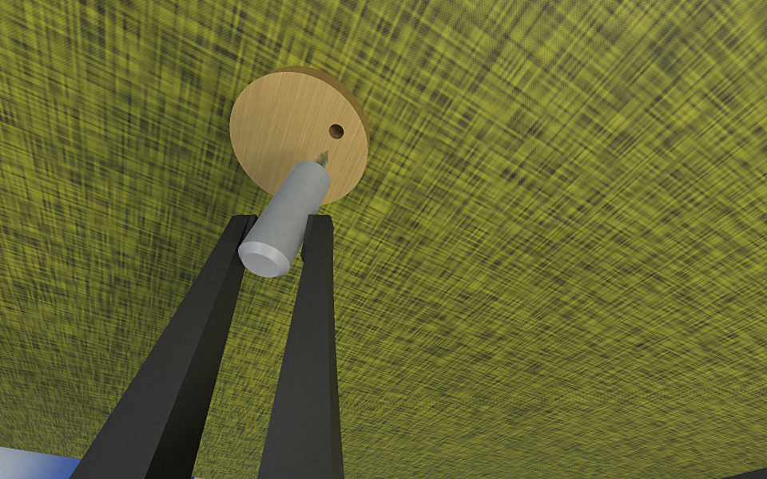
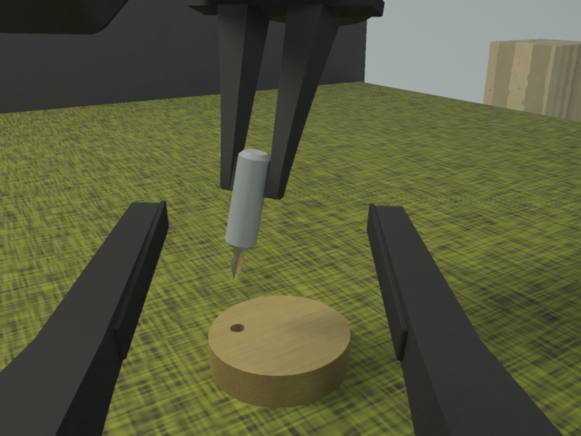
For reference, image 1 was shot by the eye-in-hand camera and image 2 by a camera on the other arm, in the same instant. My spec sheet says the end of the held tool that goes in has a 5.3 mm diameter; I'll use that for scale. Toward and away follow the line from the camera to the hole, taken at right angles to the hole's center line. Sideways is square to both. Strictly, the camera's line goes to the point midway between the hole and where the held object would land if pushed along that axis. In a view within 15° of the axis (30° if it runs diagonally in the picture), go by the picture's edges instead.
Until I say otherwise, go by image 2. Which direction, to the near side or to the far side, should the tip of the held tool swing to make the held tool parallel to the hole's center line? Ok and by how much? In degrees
Far side, 1°

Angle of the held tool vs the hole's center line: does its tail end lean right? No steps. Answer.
Yes

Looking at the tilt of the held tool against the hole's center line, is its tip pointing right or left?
Left
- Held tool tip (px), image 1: (326, 150)
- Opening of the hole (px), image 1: (336, 131)
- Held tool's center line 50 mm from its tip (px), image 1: (275, 240)
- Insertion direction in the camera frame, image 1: [0.01, -0.60, 0.80]
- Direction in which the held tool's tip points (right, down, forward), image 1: [0.15, -0.70, 0.70]
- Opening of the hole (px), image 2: (237, 328)
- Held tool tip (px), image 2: (234, 280)
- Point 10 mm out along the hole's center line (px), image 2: (236, 309)
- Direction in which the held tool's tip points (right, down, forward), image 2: [-0.19, 0.93, 0.31]
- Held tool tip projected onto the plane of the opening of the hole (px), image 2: (236, 328)
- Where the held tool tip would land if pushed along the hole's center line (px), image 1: (336, 130)
